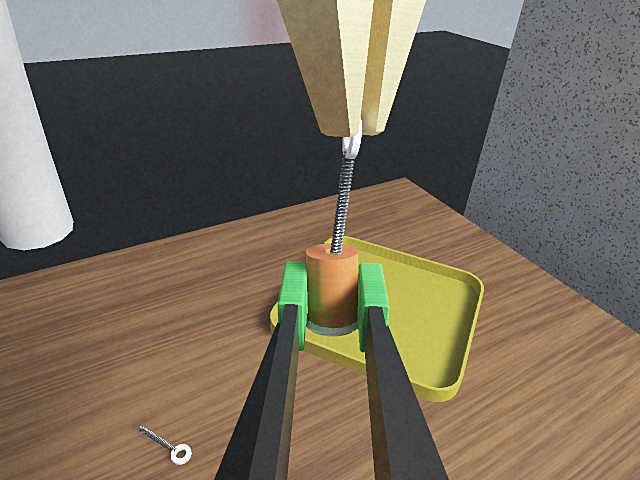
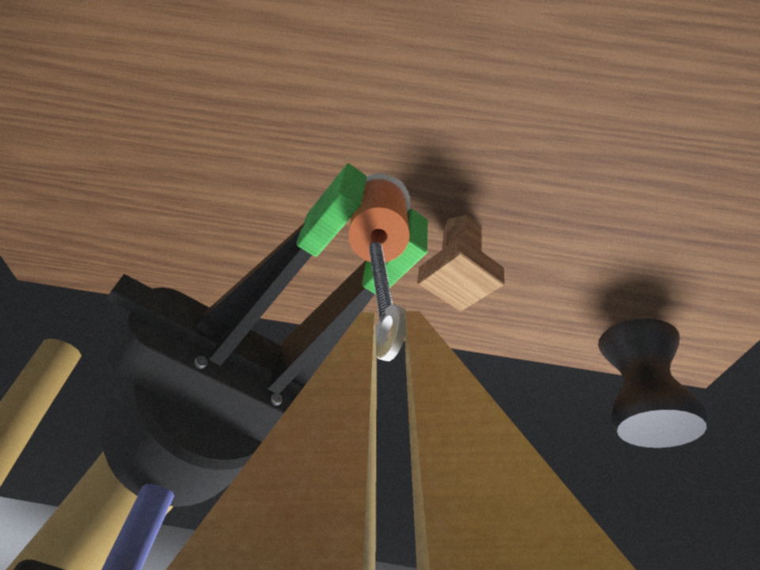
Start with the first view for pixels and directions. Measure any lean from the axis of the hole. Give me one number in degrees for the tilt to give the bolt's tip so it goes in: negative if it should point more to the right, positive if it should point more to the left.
-8°

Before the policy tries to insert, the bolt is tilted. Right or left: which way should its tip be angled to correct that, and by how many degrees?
Right, 8 degrees

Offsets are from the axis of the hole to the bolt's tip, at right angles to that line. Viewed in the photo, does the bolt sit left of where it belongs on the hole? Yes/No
No

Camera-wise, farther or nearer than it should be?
Nearer

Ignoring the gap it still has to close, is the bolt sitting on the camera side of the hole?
Yes

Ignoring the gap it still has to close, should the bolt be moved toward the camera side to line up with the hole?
No
